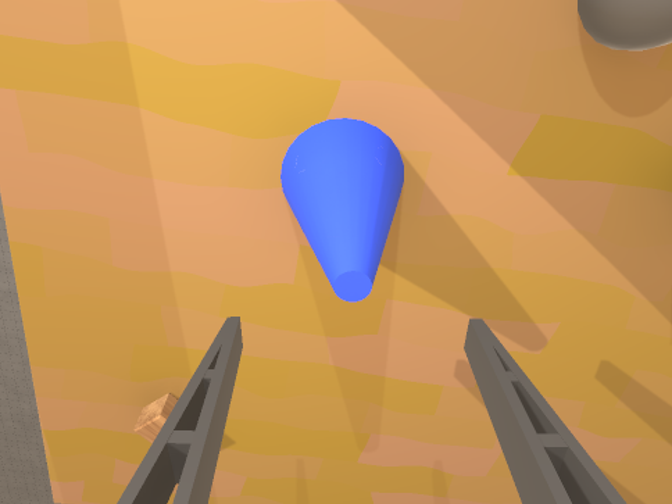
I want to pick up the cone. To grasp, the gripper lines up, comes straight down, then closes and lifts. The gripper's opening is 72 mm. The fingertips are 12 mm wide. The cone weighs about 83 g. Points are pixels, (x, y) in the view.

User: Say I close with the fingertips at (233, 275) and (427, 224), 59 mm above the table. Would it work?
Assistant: Yes
